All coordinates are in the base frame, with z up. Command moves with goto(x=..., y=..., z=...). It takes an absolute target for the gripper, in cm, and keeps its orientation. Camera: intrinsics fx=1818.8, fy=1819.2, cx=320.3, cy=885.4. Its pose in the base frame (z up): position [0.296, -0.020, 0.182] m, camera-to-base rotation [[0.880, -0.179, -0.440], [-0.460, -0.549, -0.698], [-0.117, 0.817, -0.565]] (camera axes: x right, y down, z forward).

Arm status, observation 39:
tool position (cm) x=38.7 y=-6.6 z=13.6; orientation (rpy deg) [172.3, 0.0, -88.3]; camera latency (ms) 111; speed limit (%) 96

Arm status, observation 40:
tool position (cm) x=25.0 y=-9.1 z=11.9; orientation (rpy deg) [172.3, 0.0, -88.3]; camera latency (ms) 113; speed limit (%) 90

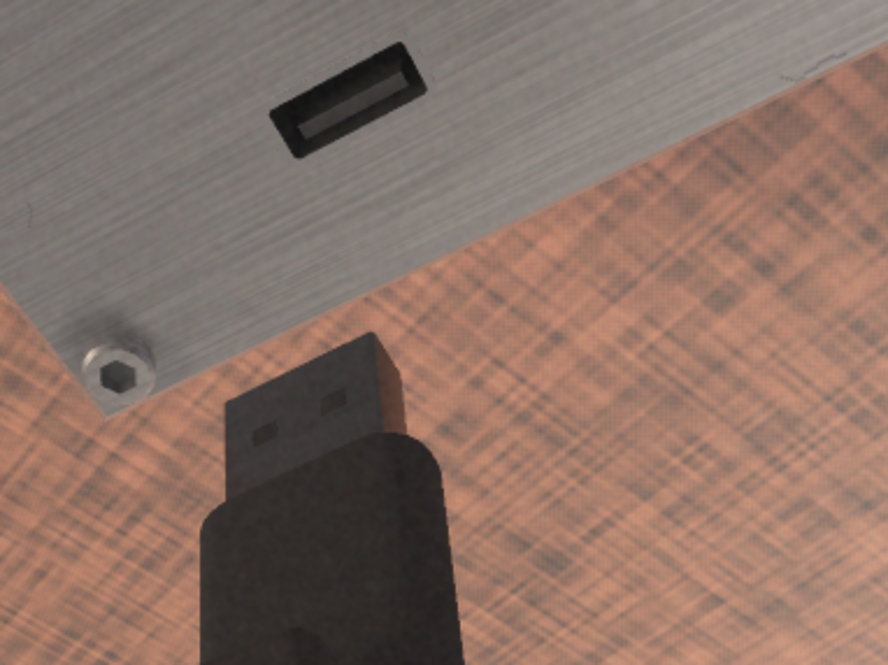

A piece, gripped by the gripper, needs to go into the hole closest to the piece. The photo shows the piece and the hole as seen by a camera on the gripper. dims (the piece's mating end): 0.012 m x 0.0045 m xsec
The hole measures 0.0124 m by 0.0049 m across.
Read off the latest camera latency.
113 ms
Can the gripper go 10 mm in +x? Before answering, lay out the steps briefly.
Now at x=25.0 y=-9.1 z=11.9
Move by x=1.0 y=0.0 z=0.0
x: 25.0 + 1.0 = 26.0
y: -9.1 + 0.0 = -9.1
z: 11.9 + 0.0 = 11.9
Final answer: goto(x=26.0, y=-9.1, z=11.9)
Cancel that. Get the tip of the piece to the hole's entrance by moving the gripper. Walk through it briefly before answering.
Now at x=25.0 y=-9.1 z=11.9
Move by x=-0.1 y=0.0 z=-3.6
x: 25.0 - 0.1 = 24.9
y: -9.1 + 0.0 = -9.1
z: 11.9 - 3.6 = 8.3
Final answer: goto(x=24.9, y=-9.1, z=8.3)
